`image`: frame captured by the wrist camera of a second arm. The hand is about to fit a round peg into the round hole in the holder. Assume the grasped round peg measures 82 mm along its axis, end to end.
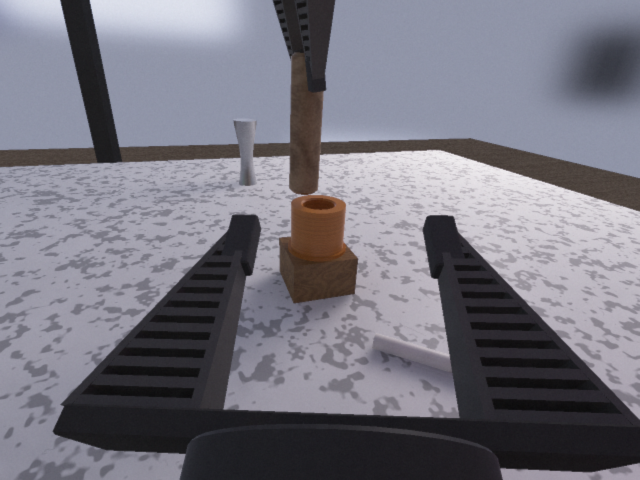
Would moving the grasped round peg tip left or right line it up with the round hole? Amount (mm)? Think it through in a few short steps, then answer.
Bottom at [303, 190], round hole at [318, 203]
Gap along the axis ≈ 6.9 mm
Pushed straight in, it lands at [303, 200]
Its miss has a component of 15.5 px left
Scale that way ≈ 1.49 px/mm
Offset = 15.5 / 1.49 = 10.4 mm
Answer: Right, 10.4 mm
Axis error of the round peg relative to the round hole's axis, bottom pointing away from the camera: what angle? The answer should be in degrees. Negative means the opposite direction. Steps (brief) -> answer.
If it were straight, the round peg would be seen about 73° from end-on
It's seen about 70° from end-on
Its tail end leans 73 - 70 = 3° closer to the camera, so its bottom points farther from the camera
Answer: 3
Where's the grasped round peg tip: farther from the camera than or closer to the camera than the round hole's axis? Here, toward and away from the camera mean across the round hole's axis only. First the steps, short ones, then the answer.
Bottom at [303, 190], round hole at [318, 203]
Gap along the axis ≈ 6.9 mm
Pushed straight in, it lands at [303, 200]
Its miss has a component of 2.3 px farther from the camera
Scale that way ≈ 0.49 px/mm
Offset = 2.3 / 0.49 = 4.7 mm
Answer: Farther
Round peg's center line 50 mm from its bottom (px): [306, 112]
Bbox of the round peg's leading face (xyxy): [292, 186, 314, 194]
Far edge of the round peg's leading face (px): [303, 187]
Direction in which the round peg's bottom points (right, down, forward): [-0.06, 0.88, 0.47]
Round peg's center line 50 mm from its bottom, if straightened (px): [305, 111]
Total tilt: 3°
